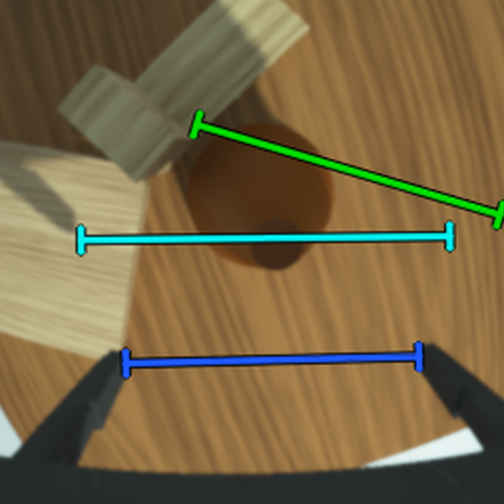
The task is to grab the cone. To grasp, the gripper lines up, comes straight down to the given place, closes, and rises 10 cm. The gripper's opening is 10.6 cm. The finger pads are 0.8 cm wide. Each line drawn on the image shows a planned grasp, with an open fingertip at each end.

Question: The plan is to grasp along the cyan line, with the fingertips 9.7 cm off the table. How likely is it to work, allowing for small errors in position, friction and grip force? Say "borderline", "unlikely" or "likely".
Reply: likely
